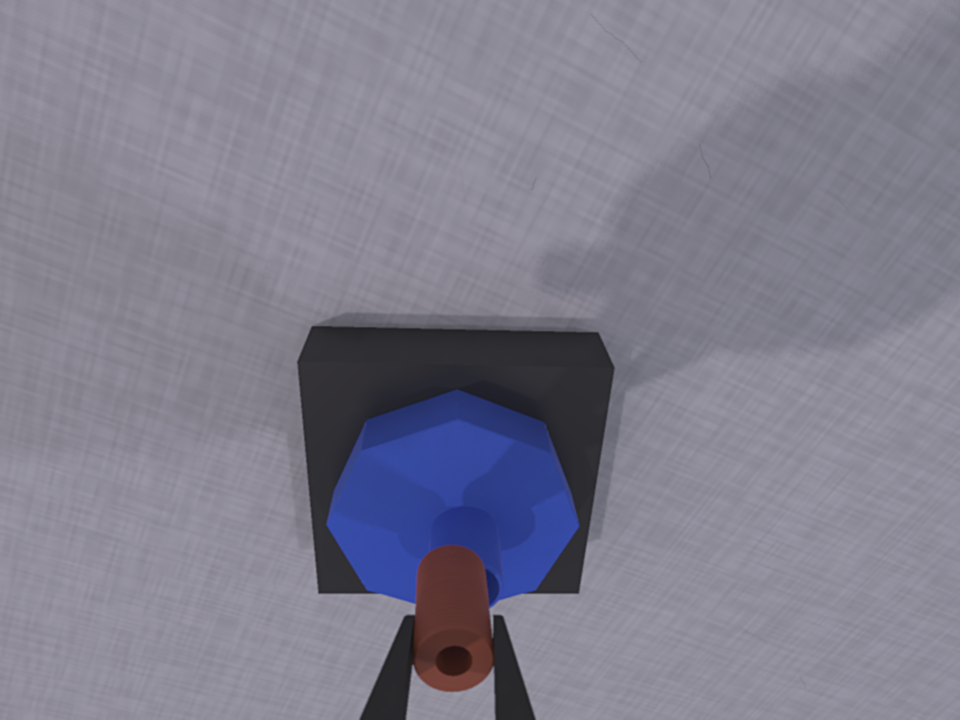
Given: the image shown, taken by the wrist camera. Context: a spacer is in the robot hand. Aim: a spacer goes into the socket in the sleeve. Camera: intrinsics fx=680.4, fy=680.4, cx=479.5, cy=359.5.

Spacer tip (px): (451, 574)
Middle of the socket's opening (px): (466, 589)
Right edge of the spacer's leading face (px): (485, 573)
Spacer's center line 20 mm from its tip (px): (452, 628)
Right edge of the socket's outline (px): (499, 588)
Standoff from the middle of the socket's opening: 3 mm
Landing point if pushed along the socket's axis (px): (451, 566)
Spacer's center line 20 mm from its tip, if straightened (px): (451, 640)
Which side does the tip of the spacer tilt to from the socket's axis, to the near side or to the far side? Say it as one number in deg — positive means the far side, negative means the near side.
+10
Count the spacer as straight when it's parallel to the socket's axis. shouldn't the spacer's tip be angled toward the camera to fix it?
yes
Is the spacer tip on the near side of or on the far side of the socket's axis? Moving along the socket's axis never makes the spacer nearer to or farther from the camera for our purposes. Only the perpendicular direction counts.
Near side
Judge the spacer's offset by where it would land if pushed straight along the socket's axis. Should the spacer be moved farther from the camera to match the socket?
Yes
